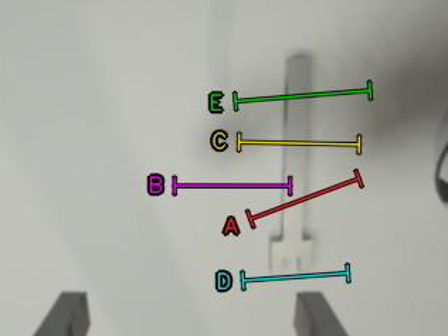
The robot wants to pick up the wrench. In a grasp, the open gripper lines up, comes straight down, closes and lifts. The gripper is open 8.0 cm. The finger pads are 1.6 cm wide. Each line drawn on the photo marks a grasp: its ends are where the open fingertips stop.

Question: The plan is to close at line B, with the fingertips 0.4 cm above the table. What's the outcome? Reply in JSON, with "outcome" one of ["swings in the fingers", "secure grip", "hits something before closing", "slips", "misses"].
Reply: {"outcome": "hits something before closing"}
